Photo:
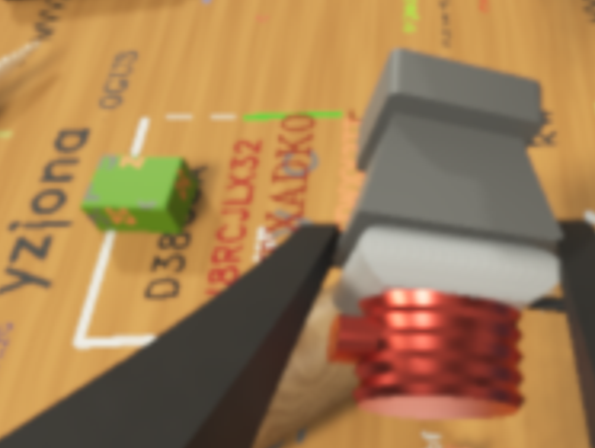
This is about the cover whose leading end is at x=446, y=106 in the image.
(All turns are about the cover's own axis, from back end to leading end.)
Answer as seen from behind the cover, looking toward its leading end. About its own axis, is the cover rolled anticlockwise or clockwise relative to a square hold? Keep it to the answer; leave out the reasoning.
Clockwise
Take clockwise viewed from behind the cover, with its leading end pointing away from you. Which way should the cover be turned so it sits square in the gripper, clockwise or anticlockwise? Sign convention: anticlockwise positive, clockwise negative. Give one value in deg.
22
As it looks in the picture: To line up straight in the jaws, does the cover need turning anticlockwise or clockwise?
Anticlockwise
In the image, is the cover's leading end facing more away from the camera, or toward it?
Away
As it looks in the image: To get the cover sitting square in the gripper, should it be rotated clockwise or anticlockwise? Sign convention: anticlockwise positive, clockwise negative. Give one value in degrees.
22
